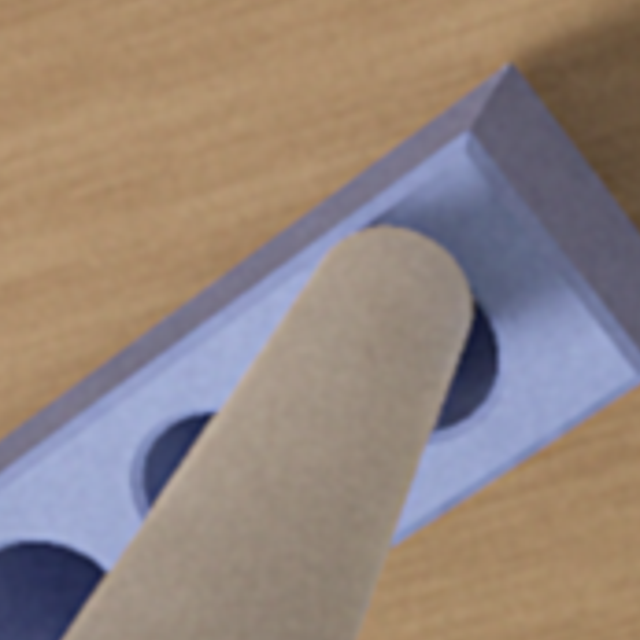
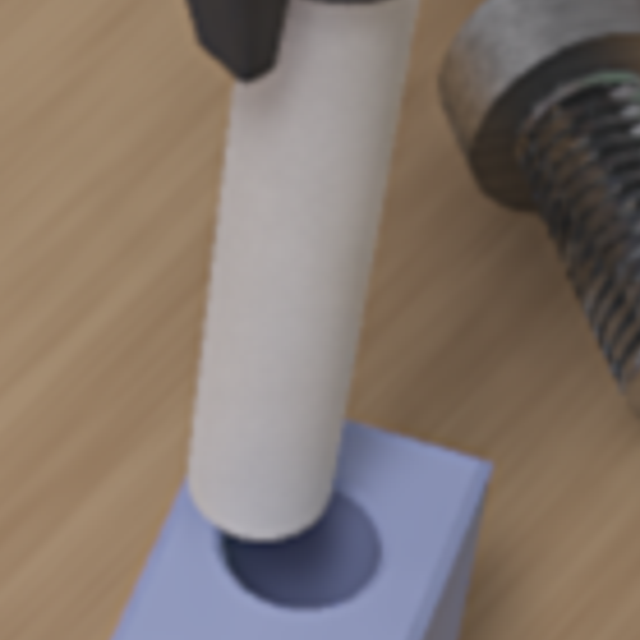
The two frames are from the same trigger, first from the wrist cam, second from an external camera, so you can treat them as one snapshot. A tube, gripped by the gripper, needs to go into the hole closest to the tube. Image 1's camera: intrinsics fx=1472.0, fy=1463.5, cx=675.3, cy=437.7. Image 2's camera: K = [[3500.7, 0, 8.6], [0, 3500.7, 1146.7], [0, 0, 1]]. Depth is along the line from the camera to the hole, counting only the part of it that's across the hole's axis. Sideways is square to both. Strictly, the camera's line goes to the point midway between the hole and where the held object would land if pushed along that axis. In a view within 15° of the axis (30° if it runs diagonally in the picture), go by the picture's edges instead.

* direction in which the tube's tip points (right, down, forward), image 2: [-0.03, 0.44, 0.90]
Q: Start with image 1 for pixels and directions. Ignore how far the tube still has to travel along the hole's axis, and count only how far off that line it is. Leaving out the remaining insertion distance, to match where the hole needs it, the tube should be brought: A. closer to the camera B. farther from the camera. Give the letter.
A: B
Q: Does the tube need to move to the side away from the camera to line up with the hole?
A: Yes
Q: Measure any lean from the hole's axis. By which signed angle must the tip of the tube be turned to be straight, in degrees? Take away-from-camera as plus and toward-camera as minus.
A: +2°
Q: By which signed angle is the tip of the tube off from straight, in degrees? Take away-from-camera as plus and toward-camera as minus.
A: -2°
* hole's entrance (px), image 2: (302, 540)
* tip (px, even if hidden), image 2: (258, 485)
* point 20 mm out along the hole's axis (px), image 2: (318, 420)
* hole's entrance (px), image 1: (413, 358)
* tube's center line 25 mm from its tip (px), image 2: (280, 337)
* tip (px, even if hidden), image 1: (393, 299)
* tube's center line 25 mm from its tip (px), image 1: (340, 404)
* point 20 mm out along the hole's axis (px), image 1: (376, 436)
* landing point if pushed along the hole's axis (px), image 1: (398, 291)
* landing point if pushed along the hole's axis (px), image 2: (256, 500)
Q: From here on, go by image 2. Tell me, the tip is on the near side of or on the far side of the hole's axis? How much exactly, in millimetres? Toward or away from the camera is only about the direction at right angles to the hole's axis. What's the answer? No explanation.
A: 4.8 mm to the far side
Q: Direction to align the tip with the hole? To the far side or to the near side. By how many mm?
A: 4.8 mm to the near side
